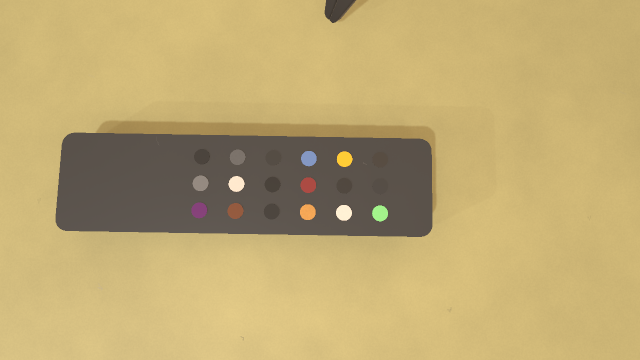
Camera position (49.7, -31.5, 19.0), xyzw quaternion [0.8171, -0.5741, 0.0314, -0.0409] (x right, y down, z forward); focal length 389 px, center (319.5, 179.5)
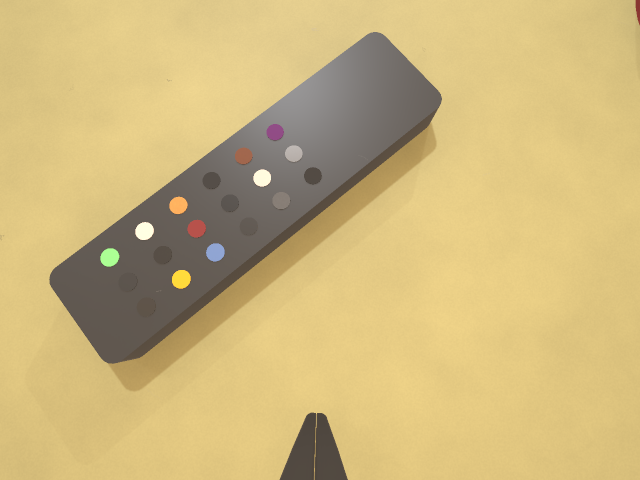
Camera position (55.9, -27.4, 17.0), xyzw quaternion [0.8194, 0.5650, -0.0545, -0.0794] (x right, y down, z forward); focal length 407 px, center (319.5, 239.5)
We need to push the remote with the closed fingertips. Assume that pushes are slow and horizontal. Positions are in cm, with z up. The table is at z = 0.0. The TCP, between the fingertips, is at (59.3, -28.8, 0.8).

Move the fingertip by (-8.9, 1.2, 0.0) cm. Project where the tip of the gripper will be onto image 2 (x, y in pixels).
(267, 194)

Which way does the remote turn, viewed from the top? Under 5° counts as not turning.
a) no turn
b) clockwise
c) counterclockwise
a

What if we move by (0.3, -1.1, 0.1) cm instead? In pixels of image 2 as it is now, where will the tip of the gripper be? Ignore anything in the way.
(292, 436)

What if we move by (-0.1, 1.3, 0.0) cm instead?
(347, 403)
